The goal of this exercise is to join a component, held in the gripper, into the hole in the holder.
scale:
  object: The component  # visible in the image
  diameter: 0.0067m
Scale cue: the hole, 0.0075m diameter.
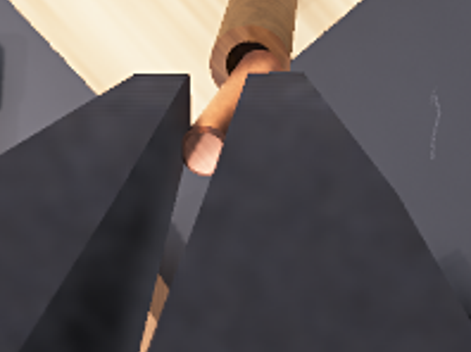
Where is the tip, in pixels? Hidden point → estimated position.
[261, 69]
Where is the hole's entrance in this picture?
[249, 64]
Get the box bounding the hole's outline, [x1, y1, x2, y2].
[225, 41, 274, 87]
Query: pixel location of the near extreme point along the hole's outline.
[254, 41]
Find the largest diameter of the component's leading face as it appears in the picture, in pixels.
35
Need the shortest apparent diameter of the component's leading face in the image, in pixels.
33
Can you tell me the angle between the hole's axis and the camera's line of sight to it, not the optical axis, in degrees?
17
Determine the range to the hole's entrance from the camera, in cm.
20.3 cm
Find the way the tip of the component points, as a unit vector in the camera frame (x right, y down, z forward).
[0.12, -0.14, 0.98]
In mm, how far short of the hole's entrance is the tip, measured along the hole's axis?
0.5 mm
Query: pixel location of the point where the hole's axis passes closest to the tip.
[249, 65]
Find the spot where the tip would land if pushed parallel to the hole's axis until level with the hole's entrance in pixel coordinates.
[261, 68]
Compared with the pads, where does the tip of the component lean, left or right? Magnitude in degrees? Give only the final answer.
8° right
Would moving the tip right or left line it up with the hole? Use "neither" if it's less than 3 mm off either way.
neither
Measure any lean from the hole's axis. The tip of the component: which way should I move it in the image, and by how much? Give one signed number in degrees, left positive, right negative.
8°
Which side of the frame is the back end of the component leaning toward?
Left
